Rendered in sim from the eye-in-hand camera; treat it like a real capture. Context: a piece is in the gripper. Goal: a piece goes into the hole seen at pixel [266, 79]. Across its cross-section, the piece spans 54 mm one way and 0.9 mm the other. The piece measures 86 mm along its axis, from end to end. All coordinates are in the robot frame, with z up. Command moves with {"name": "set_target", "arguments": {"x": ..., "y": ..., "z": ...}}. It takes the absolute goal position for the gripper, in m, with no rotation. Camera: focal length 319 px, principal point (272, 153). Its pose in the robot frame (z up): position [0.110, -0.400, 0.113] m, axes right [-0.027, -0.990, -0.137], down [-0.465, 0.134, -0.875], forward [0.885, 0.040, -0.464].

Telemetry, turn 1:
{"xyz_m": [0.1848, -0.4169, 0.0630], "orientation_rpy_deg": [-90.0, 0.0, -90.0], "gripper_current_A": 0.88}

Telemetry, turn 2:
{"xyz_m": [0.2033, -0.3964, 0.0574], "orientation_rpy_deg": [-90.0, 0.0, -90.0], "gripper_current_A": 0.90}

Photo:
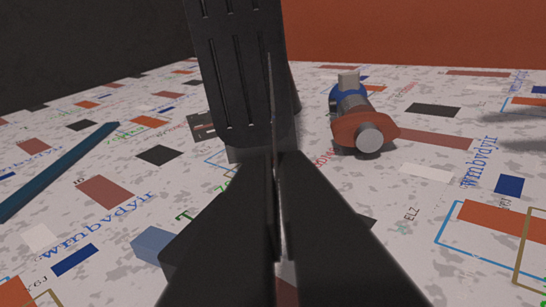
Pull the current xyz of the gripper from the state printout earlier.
[0.2033, -0.3964, 0.0574]
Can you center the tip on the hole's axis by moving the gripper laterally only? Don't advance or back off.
{"name": "set_target", "arguments": {"x": 0.2033, "y": -0.3949, "z": 0.0639}}
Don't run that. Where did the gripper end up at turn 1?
[0.1848, -0.4169, 0.0630]
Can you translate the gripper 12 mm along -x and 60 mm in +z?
{"name": "set_target", "arguments": {"x": 0.1913, "y": -0.3964, "z": 0.1174}}
